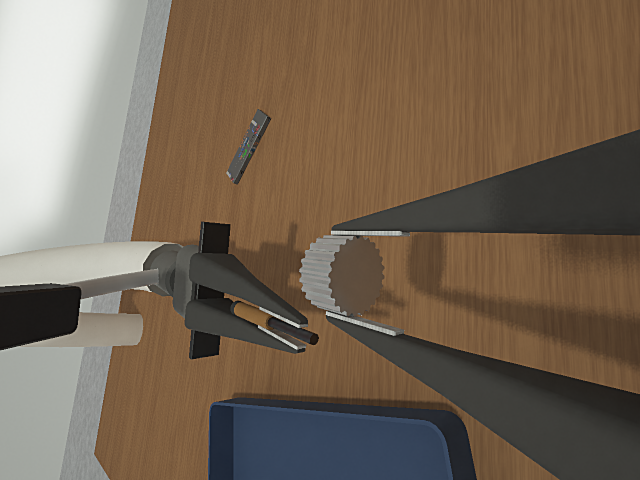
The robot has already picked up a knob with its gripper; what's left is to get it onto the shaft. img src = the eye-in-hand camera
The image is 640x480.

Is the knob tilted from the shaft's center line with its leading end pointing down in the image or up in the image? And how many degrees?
0.0°
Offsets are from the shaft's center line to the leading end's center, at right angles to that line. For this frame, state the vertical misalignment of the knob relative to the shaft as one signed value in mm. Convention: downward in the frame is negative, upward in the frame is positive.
+32 mm
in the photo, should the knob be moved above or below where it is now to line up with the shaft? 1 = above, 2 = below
2
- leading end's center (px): (328, 271)
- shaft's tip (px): (314, 339)
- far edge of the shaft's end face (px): (318, 340)
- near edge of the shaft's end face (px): (310, 338)
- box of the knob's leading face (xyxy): [301, 237, 352, 305]
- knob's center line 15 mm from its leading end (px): (351, 274)
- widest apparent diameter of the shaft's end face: 12 px
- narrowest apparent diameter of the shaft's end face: 9 px
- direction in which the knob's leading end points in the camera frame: [-0.63, -0.02, 0.77]
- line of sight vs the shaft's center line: 42.7°
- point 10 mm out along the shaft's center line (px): (328, 345)
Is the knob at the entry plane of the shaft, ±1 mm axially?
yes
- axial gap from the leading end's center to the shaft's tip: 0 mm
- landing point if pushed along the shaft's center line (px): (328, 271)
